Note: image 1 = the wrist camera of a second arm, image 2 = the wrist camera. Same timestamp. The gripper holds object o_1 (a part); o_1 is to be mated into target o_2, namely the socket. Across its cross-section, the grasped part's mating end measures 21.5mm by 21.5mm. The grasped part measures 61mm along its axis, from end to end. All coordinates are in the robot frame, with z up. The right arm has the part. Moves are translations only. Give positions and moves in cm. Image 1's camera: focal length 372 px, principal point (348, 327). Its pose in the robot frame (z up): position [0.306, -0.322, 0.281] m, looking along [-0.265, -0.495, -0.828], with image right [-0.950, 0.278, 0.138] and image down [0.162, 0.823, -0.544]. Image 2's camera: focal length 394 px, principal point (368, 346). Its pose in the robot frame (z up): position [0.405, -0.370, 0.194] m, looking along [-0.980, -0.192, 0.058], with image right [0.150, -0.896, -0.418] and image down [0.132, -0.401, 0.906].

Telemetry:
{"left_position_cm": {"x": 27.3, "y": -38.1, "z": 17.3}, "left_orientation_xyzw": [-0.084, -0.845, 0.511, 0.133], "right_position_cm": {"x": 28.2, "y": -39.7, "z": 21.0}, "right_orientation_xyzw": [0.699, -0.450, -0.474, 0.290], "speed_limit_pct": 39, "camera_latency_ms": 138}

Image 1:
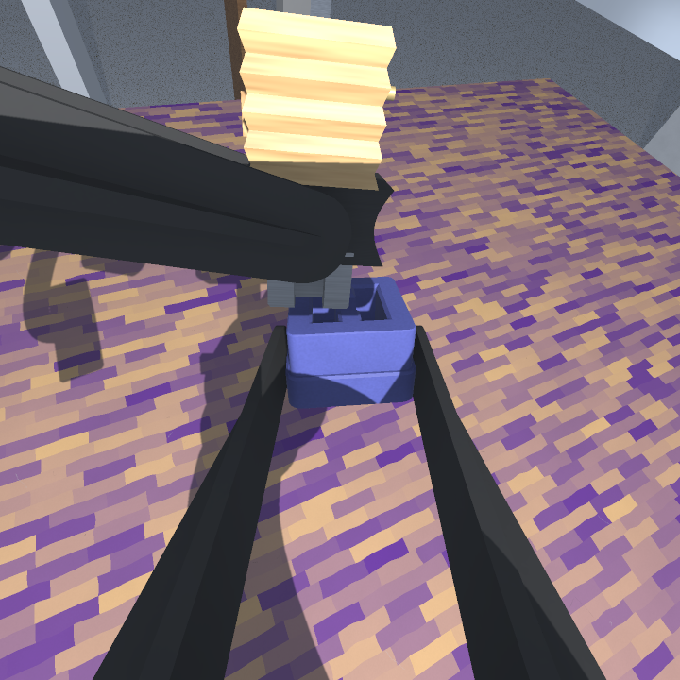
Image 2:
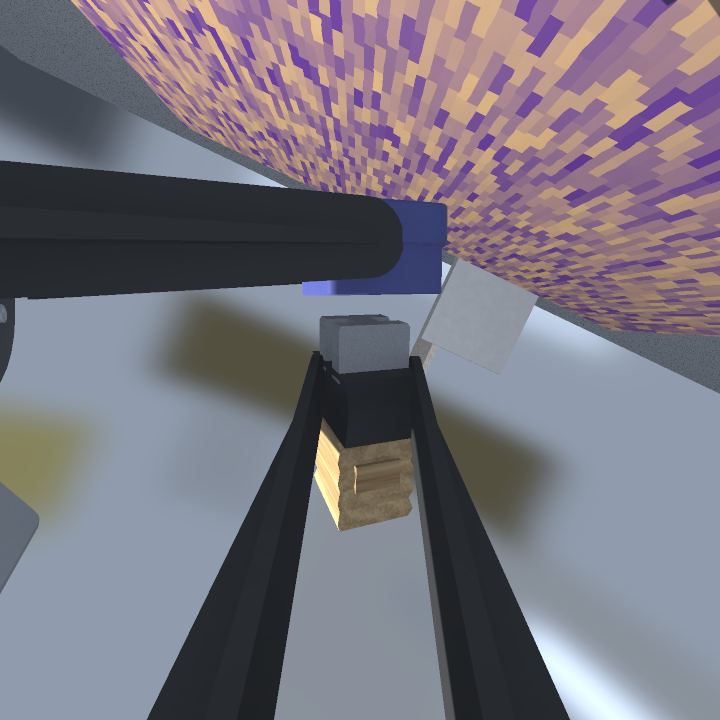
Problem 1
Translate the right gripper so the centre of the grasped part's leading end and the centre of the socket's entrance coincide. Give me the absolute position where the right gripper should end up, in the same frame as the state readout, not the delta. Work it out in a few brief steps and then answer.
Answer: Now at {"x": 28.2, "y": -39.7, "z": 21.0}
Move by {"x": -1.3, "y": 0.0, "z": -0.8}
x: 28.2 - 1.3 = 26.9
y: -39.7 + 0.0 = -39.7
z: 21.0 - 0.8 = 20.2
=> {"x": 26.9, "y": -39.7, "z": 20.2}
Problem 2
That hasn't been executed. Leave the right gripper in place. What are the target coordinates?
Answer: {"x": 28.2, "y": -39.7, "z": 21.0}
